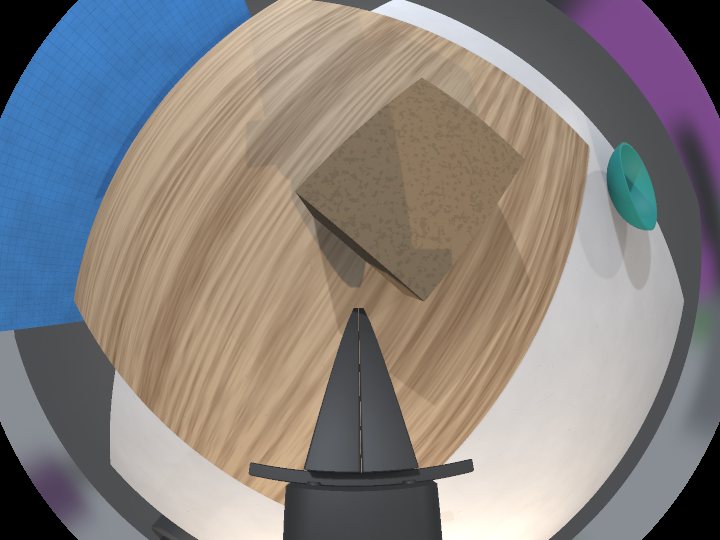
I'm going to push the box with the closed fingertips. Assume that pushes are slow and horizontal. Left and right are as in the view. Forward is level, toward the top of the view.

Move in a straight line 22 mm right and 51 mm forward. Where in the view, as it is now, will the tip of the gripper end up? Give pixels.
[396, 225]

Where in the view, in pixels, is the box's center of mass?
[416, 183]

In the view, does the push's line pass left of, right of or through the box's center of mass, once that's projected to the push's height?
Through it

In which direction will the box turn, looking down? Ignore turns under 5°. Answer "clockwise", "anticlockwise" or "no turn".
no turn

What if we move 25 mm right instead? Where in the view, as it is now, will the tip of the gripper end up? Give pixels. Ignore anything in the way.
[401, 311]

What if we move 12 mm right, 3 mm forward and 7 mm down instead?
[377, 305]

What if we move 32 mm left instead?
[305, 311]
